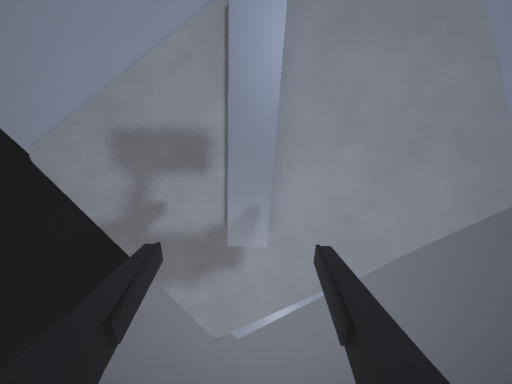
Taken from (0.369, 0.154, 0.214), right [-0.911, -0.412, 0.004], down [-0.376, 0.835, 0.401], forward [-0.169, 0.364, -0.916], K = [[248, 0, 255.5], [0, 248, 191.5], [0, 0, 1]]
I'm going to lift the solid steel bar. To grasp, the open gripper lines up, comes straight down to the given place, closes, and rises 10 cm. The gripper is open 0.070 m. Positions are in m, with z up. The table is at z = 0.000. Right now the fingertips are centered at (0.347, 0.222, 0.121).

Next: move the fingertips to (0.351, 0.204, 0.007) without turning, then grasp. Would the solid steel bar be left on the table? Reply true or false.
false

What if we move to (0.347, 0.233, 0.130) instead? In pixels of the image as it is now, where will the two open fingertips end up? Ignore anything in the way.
(147, 283) and (306, 285)
